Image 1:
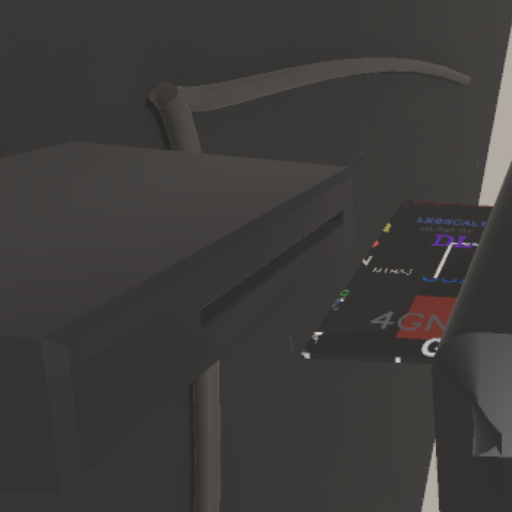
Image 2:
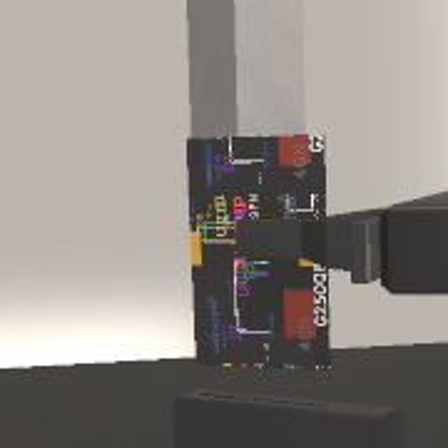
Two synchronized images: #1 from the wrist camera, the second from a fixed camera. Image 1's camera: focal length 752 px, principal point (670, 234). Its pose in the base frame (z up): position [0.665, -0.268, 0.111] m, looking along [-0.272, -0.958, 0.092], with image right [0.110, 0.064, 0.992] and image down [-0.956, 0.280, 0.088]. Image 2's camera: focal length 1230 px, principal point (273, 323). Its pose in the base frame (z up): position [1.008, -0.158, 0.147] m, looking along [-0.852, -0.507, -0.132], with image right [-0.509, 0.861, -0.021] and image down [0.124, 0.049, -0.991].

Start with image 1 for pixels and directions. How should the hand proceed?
Turn the held object 10.3° clockwise, as seen from its tail end. Then guide it straight in.
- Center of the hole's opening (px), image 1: (287, 257)
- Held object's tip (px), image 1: (360, 264)
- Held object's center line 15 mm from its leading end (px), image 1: (448, 269)
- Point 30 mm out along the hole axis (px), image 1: (462, 272)
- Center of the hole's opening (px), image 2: (262, 399)
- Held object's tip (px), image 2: (261, 367)
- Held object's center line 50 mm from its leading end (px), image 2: (257, 234)
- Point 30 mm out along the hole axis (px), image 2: (260, 321)
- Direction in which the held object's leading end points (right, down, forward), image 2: [0.03, 0.99, 0.15]
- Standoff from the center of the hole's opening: 12.5 mm
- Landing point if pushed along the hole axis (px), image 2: (262, 399)
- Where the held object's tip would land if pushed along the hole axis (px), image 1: (286, 258)

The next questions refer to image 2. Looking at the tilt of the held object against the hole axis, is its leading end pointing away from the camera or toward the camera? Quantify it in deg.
Away, 1.2°
